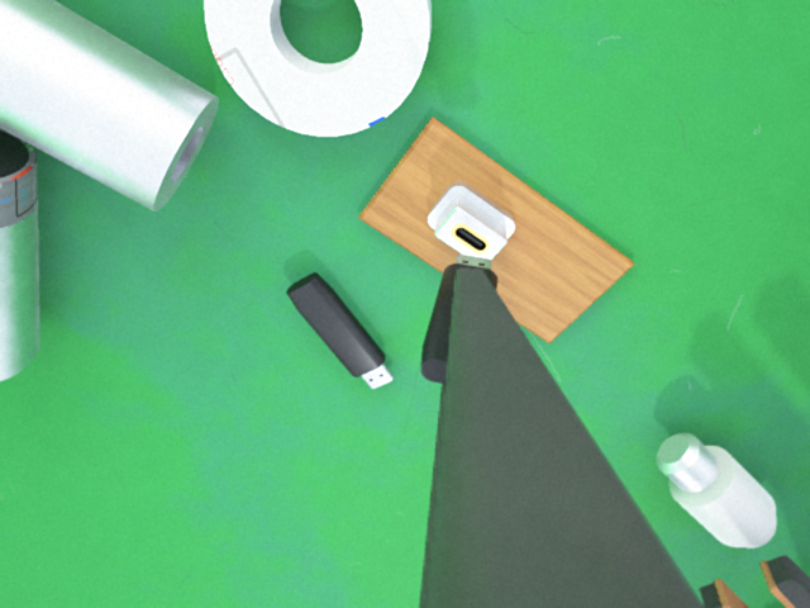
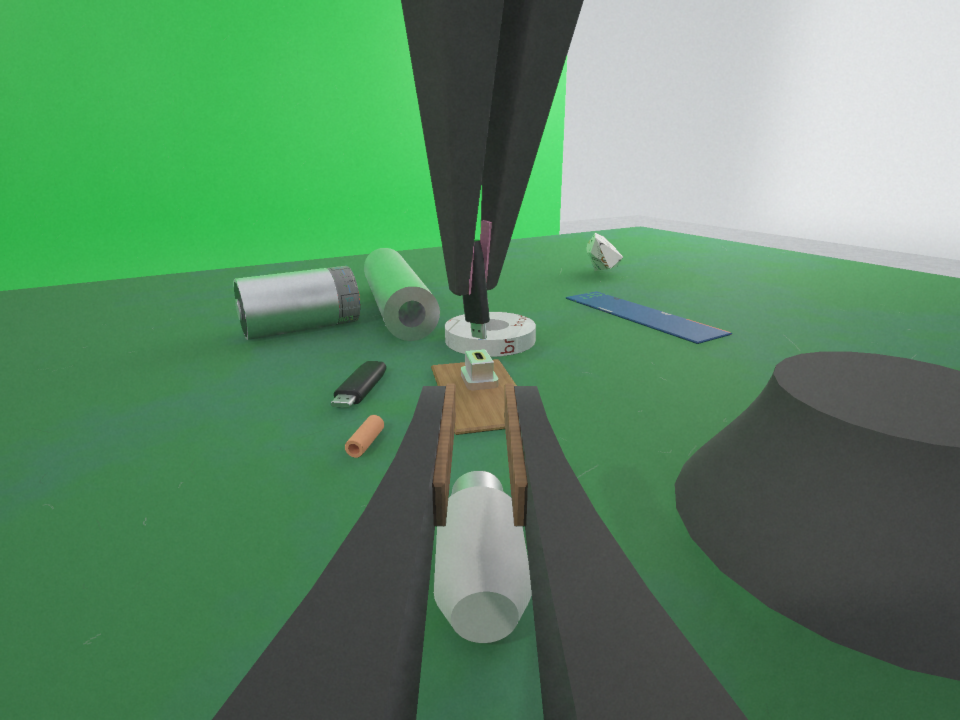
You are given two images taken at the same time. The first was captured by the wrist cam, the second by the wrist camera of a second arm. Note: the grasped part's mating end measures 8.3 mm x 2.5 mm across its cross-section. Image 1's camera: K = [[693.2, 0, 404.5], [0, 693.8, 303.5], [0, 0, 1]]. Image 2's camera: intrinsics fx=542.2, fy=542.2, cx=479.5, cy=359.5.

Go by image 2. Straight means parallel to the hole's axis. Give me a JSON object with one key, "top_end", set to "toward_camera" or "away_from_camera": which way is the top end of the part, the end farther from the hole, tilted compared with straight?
{"top_end": "away_from_camera"}

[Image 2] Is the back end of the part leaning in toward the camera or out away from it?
away

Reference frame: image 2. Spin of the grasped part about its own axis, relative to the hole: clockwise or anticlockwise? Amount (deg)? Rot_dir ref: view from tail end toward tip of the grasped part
30° anticlockwise

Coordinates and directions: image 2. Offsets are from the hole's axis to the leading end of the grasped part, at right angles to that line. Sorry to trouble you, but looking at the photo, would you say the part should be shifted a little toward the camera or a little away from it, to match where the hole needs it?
away

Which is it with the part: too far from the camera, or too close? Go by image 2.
Too close to the camera, 1 mm.

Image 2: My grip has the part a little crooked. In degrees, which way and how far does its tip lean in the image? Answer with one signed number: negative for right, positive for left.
-5°

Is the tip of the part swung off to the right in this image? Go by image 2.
Yes.
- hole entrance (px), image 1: (470, 239)
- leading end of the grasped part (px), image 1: (474, 260)
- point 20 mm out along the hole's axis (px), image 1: (469, 283)
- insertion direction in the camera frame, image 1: [0.10, -0.55, 0.83]
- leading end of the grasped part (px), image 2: (479, 337)
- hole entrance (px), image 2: (478, 356)
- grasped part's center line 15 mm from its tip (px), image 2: (475, 302)
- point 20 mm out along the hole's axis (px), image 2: (478, 310)
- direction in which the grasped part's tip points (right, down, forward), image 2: [0.10, 0.94, 0.32]
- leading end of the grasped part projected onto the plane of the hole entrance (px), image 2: (479, 357)
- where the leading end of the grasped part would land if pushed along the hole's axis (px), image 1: (474, 242)
